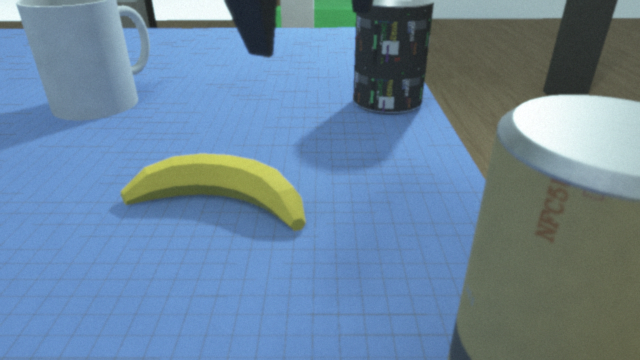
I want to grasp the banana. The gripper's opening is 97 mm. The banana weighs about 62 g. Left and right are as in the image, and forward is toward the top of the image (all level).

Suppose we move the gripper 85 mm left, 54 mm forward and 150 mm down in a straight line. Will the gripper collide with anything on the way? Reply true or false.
true
